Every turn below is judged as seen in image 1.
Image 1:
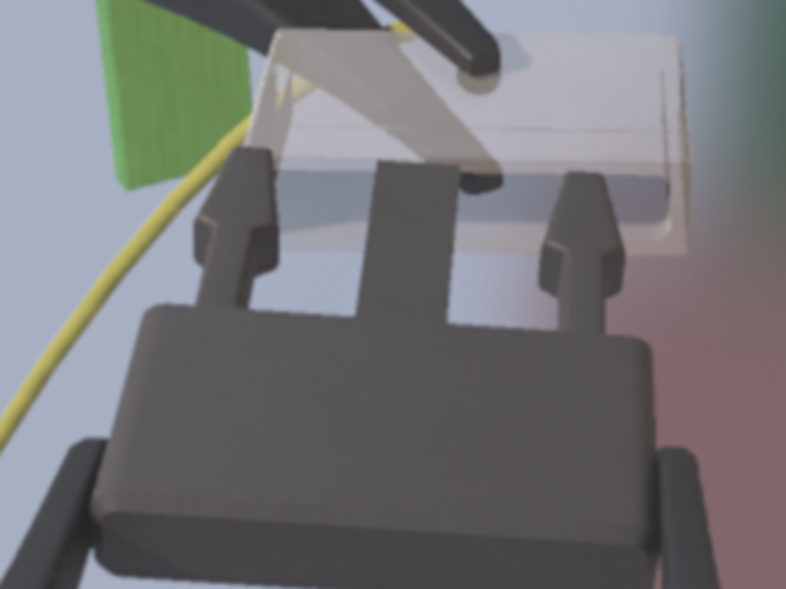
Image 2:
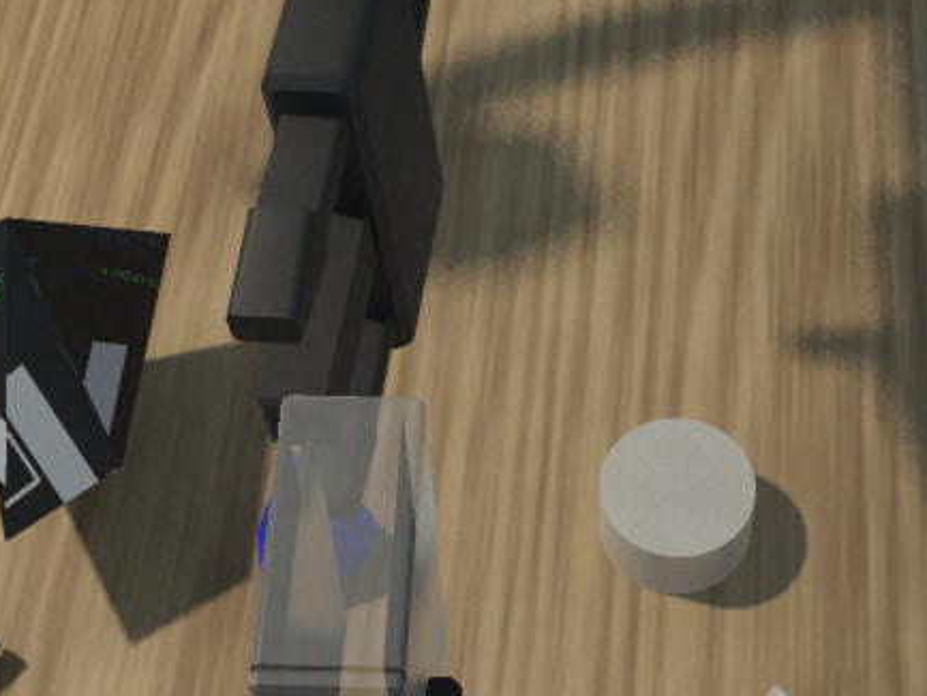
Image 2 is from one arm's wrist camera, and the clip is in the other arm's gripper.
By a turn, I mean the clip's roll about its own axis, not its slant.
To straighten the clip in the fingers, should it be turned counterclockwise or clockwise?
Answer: counterclockwise

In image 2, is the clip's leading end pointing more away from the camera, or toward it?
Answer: toward

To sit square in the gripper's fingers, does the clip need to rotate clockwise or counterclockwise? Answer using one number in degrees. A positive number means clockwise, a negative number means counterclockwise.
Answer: -4

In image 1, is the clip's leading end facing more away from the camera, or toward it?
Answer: away
